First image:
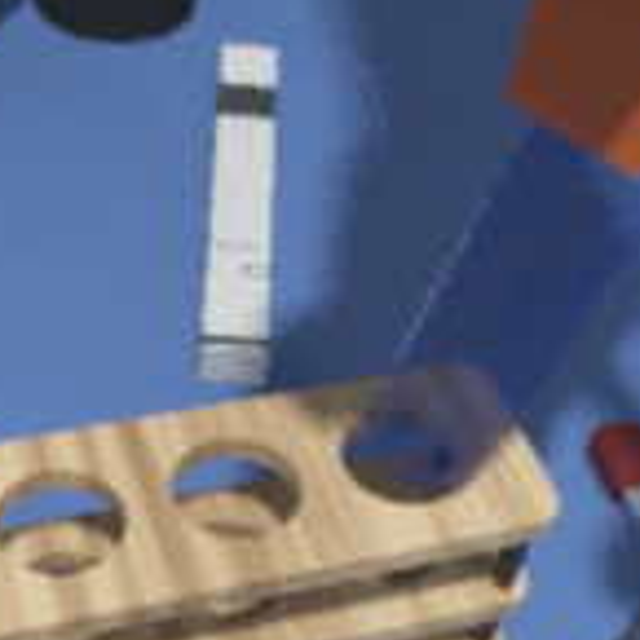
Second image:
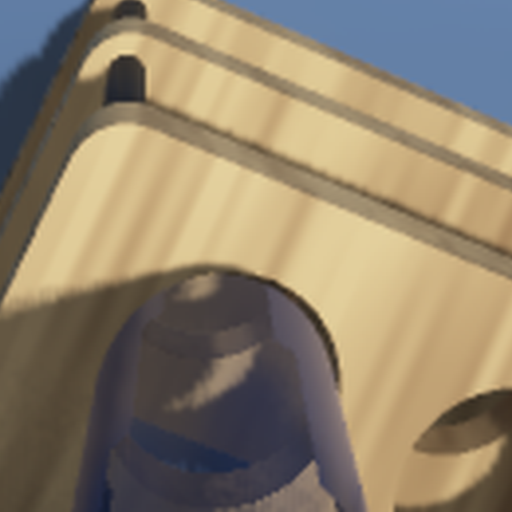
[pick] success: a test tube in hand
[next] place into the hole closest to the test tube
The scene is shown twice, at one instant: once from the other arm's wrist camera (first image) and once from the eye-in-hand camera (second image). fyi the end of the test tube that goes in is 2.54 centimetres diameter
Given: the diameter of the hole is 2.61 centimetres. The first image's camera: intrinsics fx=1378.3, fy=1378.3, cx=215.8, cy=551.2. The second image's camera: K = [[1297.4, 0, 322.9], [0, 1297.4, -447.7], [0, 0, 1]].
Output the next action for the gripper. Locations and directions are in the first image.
Swing the test tube's tail end 12° to the left and 5° further from the camera, pivoting on its tip. Move the test tube 3.1 mm to the left and 0.6 mm further from the camera. Then guide it straight in.
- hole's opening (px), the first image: (403, 455)
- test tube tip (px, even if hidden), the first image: (423, 439)
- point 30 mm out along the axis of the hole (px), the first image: (429, 347)
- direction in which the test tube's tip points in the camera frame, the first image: [-0.22, 0.48, 0.85]
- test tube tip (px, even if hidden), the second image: (214, 403)
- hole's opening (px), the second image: (223, 391)
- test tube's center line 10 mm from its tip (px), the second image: (216, 446)
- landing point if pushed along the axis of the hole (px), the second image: (212, 365)
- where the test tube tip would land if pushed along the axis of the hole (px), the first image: (417, 461)
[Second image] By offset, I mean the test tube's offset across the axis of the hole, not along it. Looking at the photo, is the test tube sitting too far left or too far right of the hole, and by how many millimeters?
Too far left, 1.0 mm
